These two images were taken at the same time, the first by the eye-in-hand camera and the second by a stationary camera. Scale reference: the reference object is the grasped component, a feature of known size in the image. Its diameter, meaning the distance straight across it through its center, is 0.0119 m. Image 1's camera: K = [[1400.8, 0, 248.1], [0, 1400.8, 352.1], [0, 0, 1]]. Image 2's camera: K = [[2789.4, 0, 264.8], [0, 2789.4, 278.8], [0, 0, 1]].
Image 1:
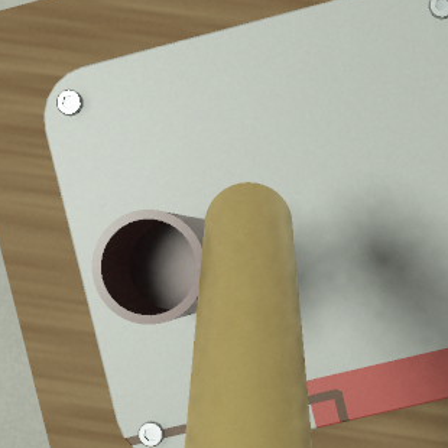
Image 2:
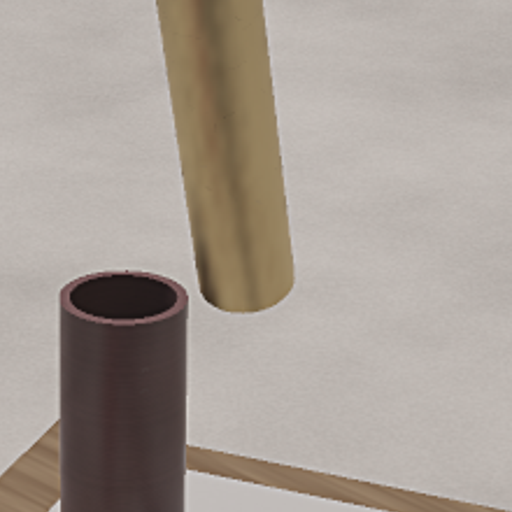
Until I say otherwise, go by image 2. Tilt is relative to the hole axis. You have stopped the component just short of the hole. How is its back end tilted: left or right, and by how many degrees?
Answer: Left, 7°
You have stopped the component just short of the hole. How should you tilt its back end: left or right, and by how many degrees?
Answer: Right, 7°
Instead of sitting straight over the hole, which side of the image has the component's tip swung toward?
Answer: Right
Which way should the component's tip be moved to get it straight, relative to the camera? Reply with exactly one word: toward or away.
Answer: toward
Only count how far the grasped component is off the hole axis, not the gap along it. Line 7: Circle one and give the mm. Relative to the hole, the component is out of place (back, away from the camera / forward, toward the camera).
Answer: Forward, toward the camera, 3.9 mm
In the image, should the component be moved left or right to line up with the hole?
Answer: Left
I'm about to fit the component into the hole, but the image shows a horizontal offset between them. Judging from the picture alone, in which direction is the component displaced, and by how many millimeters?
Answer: Right, 15.2 mm.
